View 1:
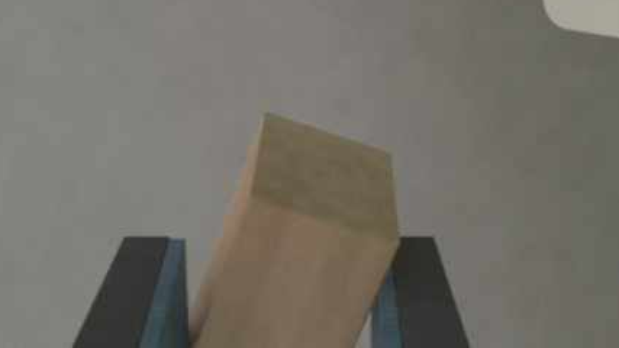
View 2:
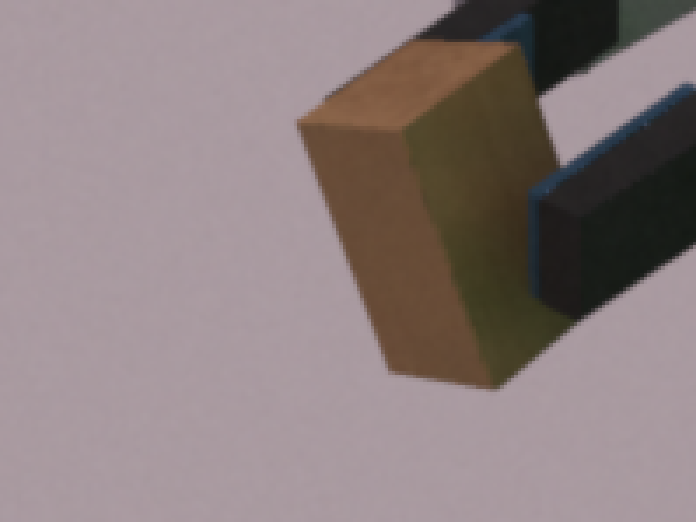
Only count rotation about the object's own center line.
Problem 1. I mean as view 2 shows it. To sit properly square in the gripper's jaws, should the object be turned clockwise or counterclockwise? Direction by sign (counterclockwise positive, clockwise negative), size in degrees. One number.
-20
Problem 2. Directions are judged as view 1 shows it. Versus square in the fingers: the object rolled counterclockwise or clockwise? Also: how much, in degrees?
20° clockwise
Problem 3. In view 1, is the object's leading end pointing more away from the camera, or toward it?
away
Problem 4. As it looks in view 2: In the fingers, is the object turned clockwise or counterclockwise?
counterclockwise
